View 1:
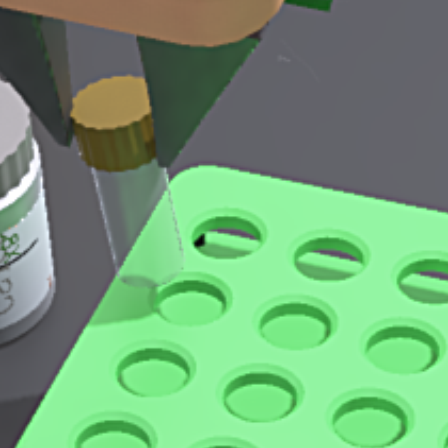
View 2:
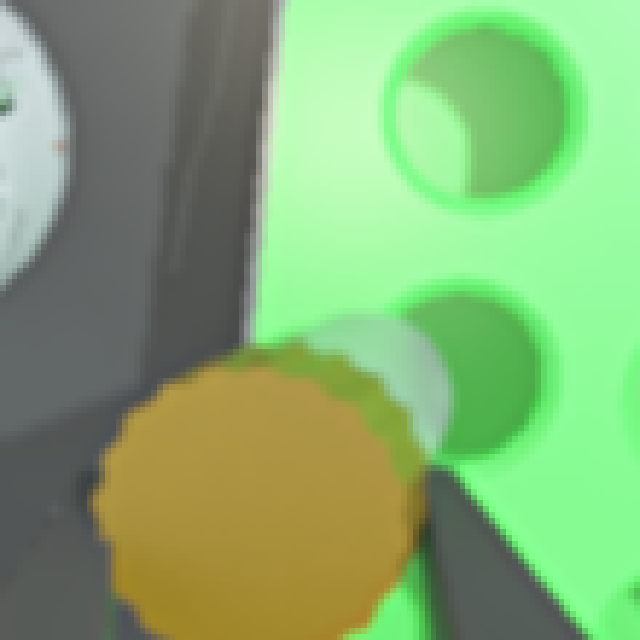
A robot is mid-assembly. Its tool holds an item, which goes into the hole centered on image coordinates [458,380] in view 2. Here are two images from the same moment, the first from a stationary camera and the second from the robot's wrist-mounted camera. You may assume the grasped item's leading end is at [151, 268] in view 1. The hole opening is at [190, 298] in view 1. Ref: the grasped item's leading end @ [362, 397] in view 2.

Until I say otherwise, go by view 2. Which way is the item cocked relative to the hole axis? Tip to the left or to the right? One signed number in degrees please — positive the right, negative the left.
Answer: +9
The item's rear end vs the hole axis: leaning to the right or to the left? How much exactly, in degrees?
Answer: left, 9°
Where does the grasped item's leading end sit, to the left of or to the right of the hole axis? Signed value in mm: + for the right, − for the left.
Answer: -10.0
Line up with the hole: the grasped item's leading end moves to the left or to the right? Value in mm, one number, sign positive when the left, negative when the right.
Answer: -10.0
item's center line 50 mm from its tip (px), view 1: [115, 109]
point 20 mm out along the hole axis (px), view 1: [189, 238]
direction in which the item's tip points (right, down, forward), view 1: [0.19, 0.76, 0.62]
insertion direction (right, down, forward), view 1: [0.03, 0.75, 0.66]
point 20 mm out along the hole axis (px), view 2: [472, 413]
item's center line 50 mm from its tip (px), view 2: [255, 515]
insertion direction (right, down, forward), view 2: [0.09, 0.12, 0.99]
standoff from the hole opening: 8.4 mm
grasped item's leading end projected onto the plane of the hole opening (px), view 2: [361, 384]
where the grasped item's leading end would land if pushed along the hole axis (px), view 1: [152, 293]
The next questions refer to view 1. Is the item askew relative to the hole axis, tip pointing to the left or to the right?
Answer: right
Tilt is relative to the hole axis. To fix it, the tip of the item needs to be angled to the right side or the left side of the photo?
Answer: It needs to be angled to the left side.
